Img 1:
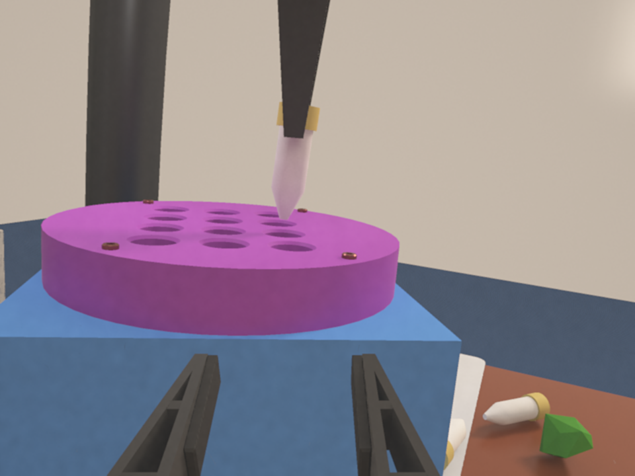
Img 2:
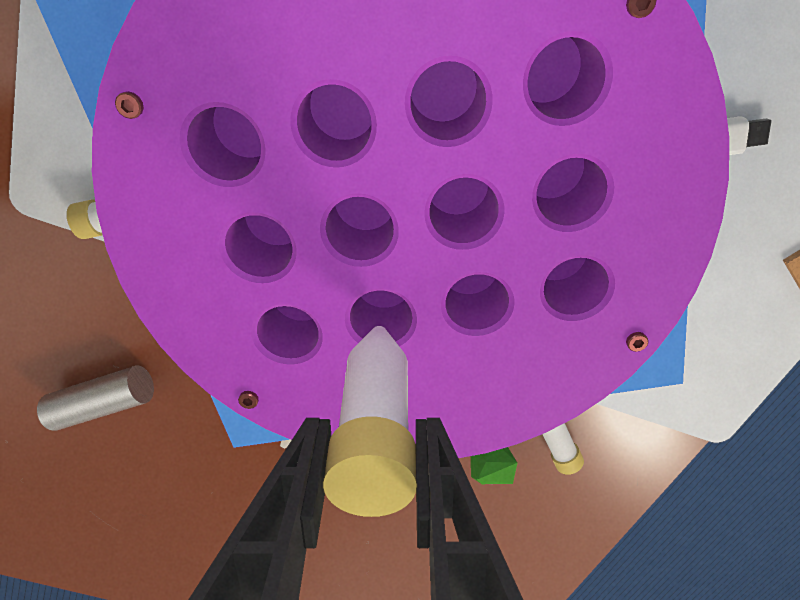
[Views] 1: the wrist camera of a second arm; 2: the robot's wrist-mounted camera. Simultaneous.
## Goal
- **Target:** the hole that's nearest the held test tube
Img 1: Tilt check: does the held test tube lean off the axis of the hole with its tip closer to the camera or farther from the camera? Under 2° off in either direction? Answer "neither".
neither
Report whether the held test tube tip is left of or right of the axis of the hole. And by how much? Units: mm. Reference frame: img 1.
1 mm left
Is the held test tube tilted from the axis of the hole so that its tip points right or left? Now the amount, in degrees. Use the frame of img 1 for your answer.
4° left
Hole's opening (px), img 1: (283, 233)
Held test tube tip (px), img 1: (283, 218)
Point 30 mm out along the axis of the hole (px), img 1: (288, 171)
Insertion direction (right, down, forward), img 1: [-0.08, 0.98, 0.19]
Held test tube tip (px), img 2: (379, 331)
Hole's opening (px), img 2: (380, 320)
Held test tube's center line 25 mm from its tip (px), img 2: (375, 391)
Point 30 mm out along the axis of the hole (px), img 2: (376, 382)
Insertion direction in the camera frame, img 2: [0.00, -0.48, 0.88]
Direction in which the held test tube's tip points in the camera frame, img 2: [-0.01, -0.54, 0.84]
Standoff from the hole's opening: 7 mm
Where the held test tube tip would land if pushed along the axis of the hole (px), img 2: (380, 318)
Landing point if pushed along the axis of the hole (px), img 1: (282, 233)
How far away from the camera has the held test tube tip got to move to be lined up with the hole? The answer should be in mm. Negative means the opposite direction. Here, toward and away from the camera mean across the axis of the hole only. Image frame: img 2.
1
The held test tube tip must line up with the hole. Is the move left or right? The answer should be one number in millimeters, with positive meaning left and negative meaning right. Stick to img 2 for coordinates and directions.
0
